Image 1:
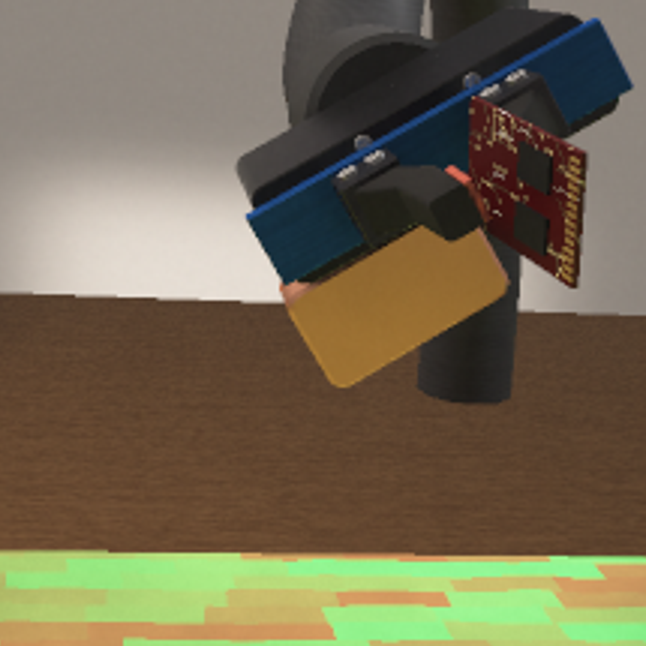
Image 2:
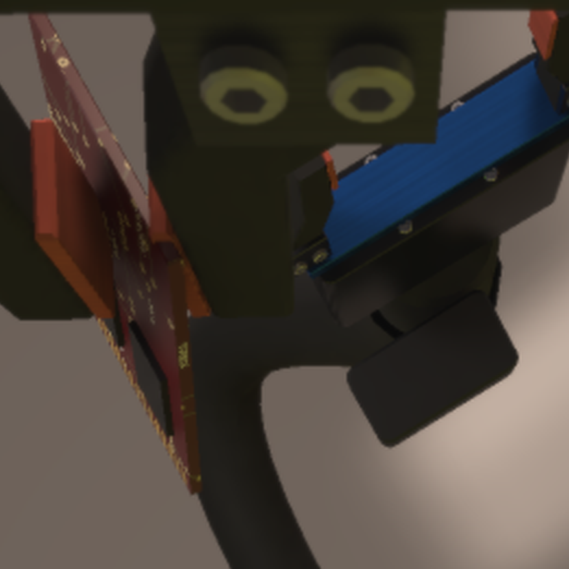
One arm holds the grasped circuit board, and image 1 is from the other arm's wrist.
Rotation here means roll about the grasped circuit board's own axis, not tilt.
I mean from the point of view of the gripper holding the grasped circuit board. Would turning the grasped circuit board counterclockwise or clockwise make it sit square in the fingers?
clockwise
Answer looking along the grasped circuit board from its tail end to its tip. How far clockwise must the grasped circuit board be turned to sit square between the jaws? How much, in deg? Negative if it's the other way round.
28
